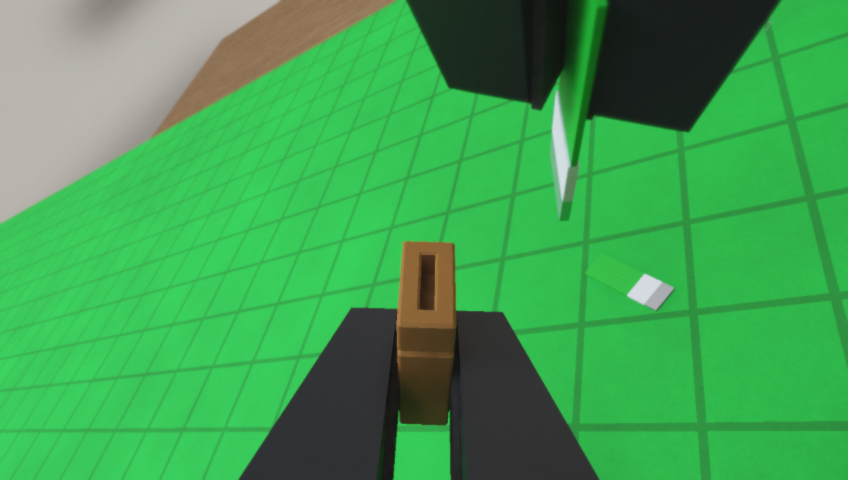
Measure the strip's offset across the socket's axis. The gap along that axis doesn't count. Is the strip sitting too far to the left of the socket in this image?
No

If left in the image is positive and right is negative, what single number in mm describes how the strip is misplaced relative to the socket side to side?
-13.2 mm

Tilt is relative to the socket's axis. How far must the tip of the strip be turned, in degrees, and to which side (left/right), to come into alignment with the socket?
6 degrees, left

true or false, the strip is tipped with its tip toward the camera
false

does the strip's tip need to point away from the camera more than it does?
no
